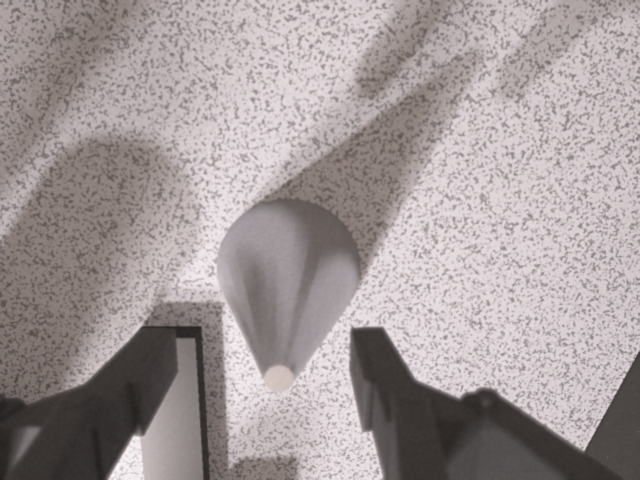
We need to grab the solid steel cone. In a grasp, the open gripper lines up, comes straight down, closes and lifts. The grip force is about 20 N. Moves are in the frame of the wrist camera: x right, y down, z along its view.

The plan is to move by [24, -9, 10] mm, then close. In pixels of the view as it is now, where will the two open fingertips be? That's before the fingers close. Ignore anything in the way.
[267, 311] and [424, 310]

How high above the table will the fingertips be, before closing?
70 mm

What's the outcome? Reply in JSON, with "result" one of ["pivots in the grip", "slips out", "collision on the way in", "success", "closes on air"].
{"result": "collision on the way in"}
